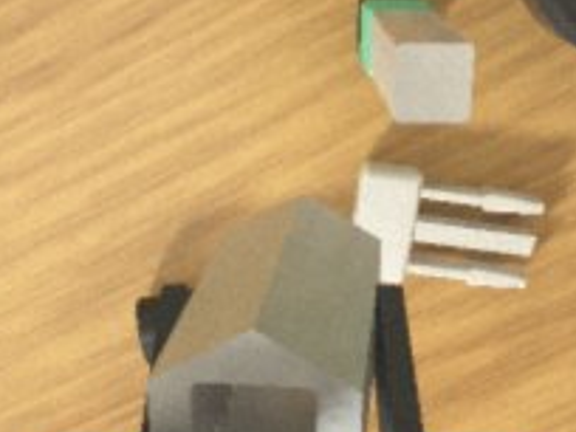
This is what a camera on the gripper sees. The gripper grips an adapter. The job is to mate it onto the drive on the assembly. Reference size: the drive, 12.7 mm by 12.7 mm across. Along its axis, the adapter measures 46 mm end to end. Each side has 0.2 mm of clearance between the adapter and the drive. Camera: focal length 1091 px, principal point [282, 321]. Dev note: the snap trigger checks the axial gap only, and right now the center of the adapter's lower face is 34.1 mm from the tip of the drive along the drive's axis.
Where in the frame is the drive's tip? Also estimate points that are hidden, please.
[433, 83]
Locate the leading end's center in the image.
[302, 278]
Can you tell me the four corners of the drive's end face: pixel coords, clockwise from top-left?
[395, 43], [474, 43], [469, 122], [392, 122]
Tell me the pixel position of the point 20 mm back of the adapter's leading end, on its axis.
[285, 337]
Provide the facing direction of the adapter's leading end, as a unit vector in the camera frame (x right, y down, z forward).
[0.13, -0.40, 0.91]
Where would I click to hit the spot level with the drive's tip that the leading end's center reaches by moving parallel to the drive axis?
[299, 212]
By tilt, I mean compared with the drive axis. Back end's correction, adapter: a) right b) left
a
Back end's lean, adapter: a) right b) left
b
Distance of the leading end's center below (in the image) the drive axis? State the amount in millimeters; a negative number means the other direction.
+22
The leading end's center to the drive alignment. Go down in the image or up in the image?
up
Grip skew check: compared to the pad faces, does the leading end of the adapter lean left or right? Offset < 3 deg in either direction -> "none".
right
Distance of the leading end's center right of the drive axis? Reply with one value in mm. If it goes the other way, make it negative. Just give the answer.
-22
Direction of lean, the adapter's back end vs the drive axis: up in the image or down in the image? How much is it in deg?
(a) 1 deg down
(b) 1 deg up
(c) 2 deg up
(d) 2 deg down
d
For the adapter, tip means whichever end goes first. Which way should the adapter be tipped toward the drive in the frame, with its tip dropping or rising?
dropping
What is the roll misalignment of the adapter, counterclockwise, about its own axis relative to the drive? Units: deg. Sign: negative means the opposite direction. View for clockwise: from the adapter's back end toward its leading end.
0
